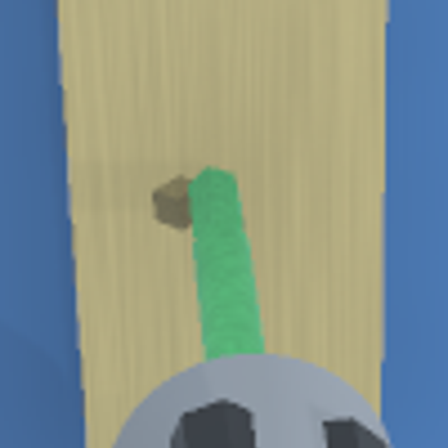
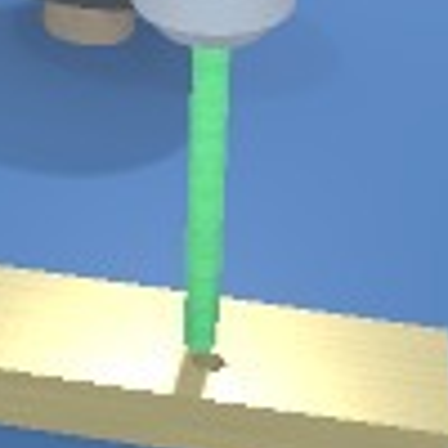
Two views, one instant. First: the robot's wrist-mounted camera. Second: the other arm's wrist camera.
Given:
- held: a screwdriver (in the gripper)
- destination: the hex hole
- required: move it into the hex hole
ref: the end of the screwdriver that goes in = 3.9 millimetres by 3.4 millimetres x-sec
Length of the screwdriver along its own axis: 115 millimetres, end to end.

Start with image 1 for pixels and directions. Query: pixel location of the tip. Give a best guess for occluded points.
[214, 190]
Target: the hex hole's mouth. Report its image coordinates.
[180, 203]
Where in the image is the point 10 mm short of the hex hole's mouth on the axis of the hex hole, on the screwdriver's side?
[192, 274]
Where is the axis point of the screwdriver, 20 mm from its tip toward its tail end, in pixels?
[229, 313]
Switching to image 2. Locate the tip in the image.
[200, 344]
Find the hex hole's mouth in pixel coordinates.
[208, 361]
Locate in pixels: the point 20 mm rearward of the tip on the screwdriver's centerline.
[206, 192]
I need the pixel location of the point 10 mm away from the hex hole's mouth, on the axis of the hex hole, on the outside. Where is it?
[220, 285]
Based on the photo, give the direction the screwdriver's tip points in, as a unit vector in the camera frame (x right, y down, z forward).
[0.01, 0.85, 0.52]
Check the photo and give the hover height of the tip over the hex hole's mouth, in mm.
1
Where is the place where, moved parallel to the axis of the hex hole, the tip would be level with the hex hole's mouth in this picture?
[199, 348]
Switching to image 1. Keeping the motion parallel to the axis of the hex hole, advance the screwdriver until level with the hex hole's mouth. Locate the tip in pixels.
[213, 185]
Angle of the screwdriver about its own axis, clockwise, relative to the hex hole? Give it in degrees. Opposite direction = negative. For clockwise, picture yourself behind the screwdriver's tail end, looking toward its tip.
-10
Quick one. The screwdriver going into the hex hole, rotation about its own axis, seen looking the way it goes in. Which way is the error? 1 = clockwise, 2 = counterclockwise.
2
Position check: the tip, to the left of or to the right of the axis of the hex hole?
Right
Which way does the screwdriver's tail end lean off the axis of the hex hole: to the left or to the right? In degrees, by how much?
1 deg left
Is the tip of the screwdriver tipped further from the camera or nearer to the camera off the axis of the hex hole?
Further
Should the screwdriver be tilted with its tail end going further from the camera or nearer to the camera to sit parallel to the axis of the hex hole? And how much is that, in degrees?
6 deg further
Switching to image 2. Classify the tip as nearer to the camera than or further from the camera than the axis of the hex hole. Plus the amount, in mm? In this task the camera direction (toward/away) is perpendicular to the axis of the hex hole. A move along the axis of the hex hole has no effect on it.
2 mm further
